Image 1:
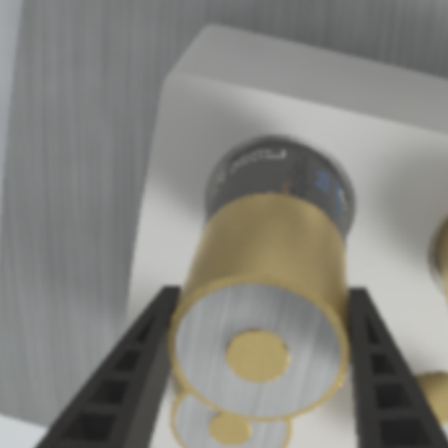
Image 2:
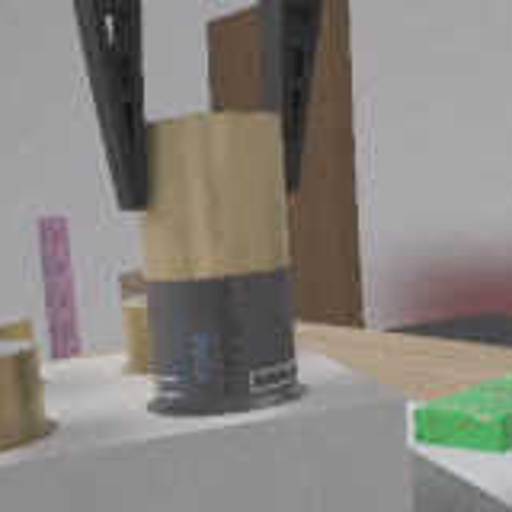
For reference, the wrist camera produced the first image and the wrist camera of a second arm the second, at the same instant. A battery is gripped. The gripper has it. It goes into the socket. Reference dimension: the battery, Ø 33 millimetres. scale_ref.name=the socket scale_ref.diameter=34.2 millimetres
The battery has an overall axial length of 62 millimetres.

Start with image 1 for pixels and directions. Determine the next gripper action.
It's lined up and straight, so guide it straight in.
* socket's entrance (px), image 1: (279, 206)
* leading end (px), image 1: (279, 209)
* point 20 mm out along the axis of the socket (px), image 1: (274, 243)
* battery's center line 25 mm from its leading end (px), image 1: (271, 258)
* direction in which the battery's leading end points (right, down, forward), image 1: [0.00, -0.33, 0.94]
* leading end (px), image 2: (227, 387)
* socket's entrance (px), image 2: (227, 396)
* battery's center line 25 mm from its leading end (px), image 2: (217, 278)
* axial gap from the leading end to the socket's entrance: 2 mm
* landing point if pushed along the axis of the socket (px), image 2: (228, 396)
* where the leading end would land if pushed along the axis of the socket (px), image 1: (279, 206)
